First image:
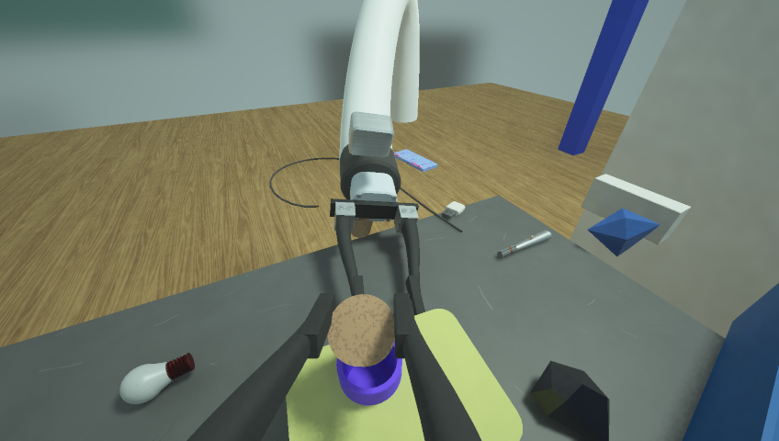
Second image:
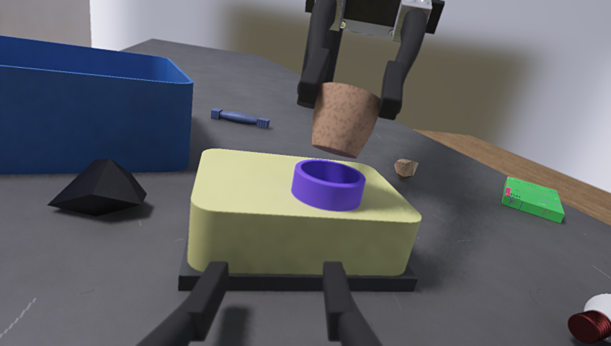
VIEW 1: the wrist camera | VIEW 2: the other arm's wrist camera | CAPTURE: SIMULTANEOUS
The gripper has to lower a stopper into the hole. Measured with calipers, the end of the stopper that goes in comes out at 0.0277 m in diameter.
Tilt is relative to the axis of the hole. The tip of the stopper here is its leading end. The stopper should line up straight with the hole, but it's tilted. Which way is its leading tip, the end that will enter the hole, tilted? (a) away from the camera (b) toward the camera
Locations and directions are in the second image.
b
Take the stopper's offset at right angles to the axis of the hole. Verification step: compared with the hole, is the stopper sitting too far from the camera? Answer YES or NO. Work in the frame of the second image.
NO
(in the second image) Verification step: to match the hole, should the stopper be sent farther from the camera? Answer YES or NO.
YES
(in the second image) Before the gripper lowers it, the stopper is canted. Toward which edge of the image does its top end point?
Right
